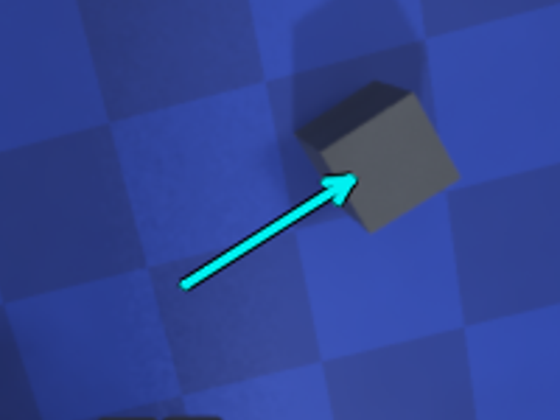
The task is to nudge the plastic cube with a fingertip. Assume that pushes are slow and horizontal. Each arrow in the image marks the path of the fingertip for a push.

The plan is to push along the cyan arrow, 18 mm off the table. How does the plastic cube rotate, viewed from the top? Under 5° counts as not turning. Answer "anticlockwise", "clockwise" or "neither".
neither
